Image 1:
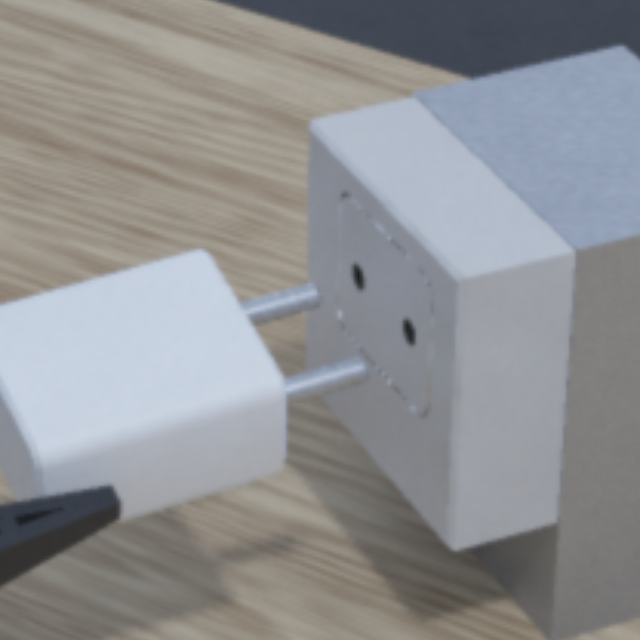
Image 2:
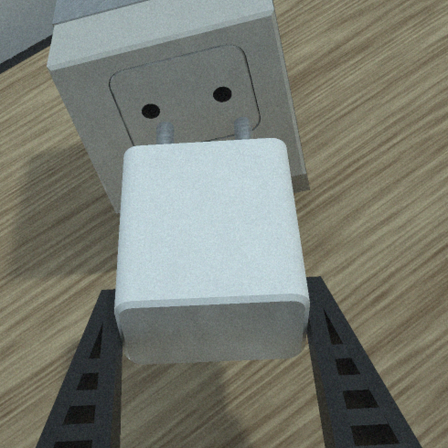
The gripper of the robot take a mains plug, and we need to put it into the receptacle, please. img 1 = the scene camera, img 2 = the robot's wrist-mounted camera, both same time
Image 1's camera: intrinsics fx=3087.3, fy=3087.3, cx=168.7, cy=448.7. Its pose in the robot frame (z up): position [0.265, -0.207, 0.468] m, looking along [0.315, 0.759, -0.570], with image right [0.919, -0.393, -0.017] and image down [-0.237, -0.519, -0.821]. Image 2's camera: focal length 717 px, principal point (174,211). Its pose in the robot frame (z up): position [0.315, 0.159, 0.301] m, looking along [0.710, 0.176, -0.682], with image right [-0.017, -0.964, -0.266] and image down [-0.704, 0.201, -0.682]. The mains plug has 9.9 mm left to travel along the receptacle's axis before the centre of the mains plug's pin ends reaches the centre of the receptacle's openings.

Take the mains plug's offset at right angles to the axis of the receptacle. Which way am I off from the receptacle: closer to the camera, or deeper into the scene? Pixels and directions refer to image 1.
Closer to the camera.
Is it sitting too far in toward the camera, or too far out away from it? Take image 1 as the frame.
Too far in toward the camera
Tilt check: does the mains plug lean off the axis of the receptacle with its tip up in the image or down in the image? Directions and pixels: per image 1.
Up
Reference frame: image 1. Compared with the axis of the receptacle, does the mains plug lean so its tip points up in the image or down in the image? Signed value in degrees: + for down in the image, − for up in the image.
-2
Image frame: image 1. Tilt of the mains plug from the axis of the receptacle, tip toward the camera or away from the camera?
Toward
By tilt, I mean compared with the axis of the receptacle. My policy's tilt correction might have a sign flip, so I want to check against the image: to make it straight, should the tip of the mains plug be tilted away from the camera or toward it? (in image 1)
The tip should be tilted away from the camera.
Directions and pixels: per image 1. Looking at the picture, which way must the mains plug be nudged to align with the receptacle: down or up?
Up
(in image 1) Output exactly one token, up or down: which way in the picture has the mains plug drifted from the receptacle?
down
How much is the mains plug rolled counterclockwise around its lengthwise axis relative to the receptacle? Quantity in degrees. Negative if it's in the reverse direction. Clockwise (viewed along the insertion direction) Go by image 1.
-11
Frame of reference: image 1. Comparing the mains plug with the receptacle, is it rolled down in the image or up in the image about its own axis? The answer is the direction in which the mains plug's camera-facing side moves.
Down
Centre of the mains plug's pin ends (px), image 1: (340,331)
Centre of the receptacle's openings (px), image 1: (383,304)
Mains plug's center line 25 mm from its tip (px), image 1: (200,372)
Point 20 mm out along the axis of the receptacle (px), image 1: (274,331)
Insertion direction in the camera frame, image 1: [0.92, -0.24, 0.31]
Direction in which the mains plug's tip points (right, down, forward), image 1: [0.93, -0.28, 0.25]
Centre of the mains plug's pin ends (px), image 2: (203,124)
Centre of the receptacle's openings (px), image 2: (186,102)
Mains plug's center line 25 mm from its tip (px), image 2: (207,200)
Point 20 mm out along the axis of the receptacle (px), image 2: (188,153)
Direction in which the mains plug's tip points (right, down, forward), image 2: [0.00, -0.76, 0.65]
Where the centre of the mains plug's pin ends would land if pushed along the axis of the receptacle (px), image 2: (202,100)
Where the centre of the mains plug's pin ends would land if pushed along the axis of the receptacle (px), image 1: (394,317)
